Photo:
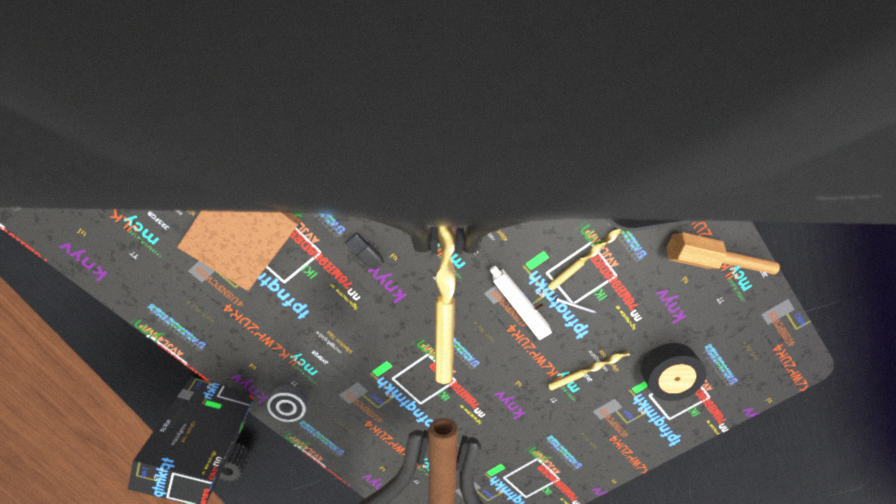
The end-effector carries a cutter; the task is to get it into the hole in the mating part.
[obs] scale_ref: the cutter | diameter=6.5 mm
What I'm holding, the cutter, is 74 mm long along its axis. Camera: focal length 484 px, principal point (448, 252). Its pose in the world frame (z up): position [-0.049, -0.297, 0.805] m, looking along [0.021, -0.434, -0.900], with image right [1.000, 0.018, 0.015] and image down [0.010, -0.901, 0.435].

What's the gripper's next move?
It's lined up and straight, so push it straight in.
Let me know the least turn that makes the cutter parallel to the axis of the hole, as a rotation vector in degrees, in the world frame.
[0, 0, 0]
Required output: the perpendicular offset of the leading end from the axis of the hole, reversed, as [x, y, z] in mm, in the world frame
[0.1, 0.0, 0.0]
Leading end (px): (443, 378)
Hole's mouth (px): (443, 427)
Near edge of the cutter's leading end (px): (443, 383)
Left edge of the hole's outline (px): (433, 427)
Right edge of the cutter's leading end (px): (450, 379)
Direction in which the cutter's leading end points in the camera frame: [-0.02, 0.91, 0.41]
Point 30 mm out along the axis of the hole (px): (444, 363)
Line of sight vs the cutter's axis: 51 degrees
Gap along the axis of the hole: 23.3 mm
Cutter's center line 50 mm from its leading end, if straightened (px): (446, 253)
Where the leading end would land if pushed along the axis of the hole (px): (442, 427)
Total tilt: 0 degrees
